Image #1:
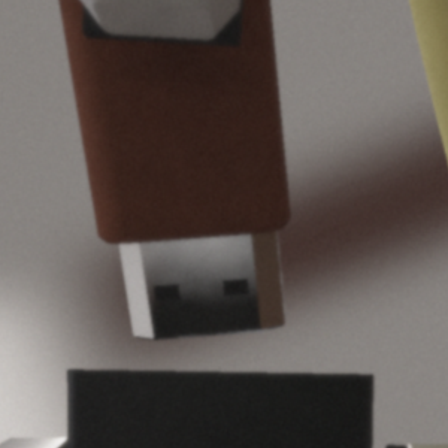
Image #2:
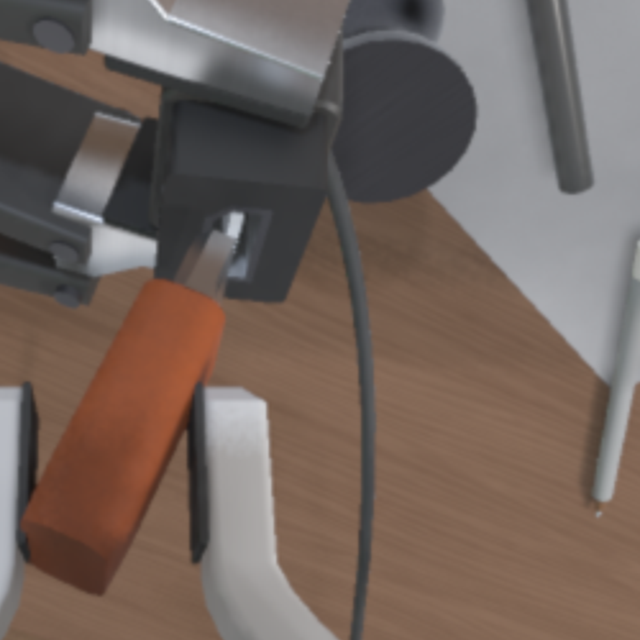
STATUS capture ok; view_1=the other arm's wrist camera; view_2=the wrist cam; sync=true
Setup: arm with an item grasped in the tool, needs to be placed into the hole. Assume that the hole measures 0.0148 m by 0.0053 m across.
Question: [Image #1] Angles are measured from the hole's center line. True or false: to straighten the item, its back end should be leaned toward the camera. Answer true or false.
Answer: false

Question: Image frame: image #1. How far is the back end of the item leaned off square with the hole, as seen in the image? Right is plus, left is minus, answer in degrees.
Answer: -7.4°

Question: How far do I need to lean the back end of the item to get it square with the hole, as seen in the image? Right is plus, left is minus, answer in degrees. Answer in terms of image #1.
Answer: 7.4°

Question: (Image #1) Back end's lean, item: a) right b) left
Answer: b

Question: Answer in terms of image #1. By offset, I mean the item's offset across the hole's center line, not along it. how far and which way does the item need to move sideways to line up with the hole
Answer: 2 mm right

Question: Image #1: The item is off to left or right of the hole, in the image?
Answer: Left

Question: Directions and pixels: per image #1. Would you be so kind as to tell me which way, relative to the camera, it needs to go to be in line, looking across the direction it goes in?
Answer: Away from the camera
